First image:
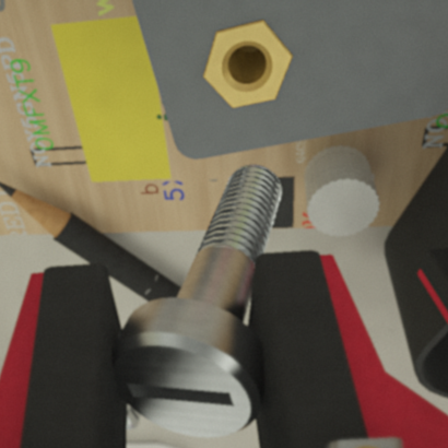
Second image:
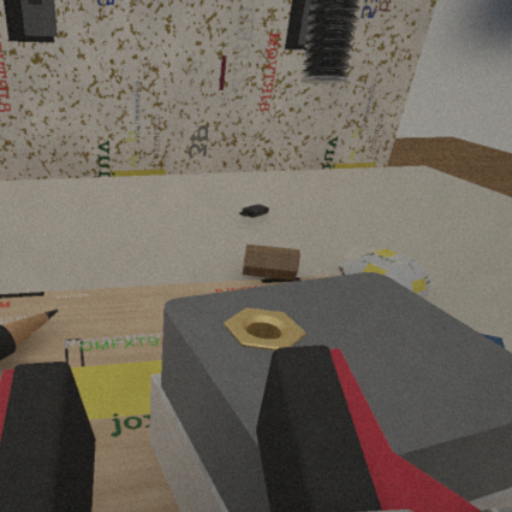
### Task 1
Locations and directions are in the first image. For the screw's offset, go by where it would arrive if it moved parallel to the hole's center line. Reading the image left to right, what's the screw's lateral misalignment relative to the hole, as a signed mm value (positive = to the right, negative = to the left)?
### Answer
+3 mm

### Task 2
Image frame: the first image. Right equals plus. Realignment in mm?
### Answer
-3 mm

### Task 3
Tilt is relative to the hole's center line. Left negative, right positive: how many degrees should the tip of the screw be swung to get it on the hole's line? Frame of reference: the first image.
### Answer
-10°

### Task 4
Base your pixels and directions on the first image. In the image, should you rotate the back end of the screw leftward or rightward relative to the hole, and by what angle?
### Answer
Rightward, 10°

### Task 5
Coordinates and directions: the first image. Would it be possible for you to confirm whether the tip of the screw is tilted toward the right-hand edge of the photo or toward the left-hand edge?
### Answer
It is tilted toward the right-hand edge.

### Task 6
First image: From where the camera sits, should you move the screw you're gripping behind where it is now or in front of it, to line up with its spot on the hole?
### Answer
Behind
